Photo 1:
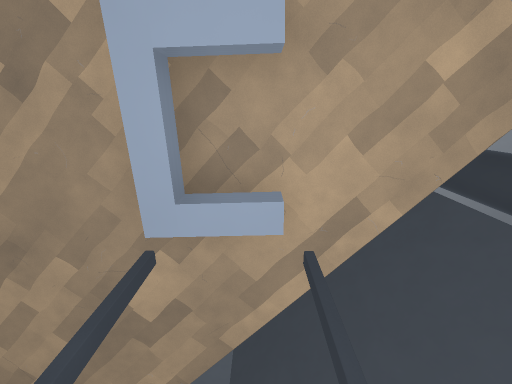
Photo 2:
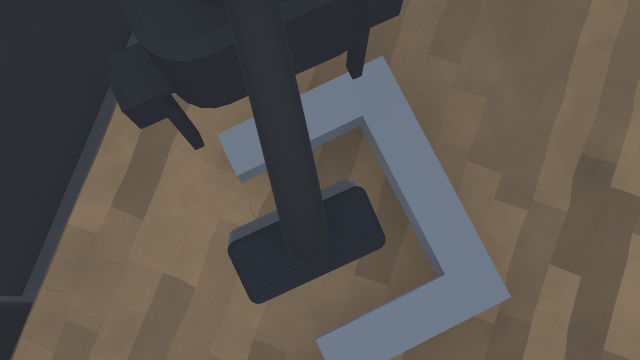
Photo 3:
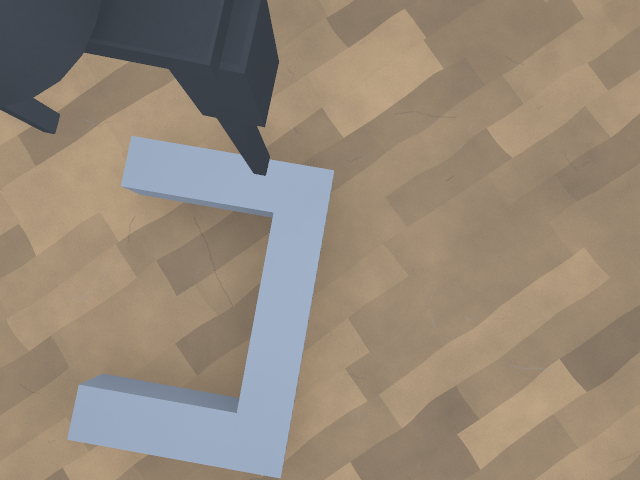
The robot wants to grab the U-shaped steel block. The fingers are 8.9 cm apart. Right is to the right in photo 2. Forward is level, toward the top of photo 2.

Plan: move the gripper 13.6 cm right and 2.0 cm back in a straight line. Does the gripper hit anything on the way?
No
